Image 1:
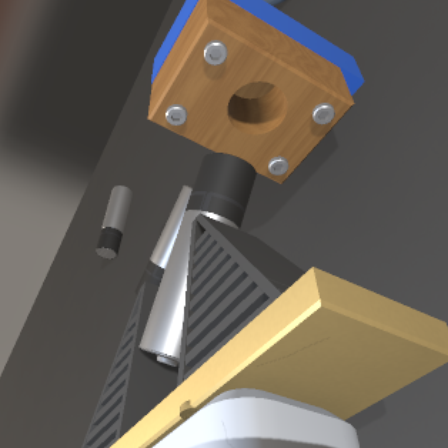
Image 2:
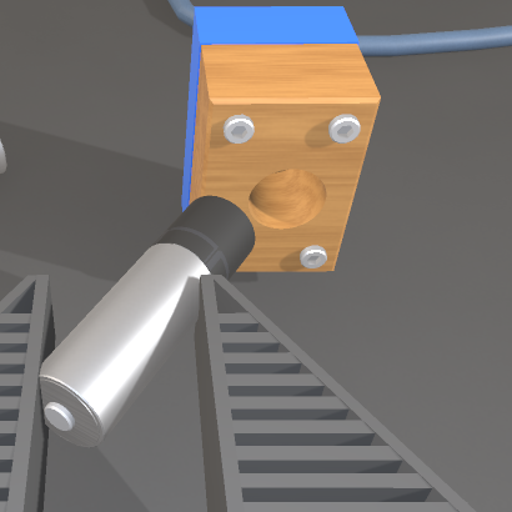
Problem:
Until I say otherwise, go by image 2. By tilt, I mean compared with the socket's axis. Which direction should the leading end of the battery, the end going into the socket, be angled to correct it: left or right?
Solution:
left

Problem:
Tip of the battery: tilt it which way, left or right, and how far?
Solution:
31° to the left

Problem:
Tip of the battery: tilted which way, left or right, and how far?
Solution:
31° to the right

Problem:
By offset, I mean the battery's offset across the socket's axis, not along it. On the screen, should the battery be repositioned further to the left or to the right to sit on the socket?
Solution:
It should be repositioned further to the right.

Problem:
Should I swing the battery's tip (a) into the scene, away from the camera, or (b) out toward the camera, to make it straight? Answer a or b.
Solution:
b

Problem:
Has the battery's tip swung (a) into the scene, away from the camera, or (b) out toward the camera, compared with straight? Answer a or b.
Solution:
a

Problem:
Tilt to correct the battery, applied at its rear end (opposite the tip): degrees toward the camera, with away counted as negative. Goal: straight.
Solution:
-11°
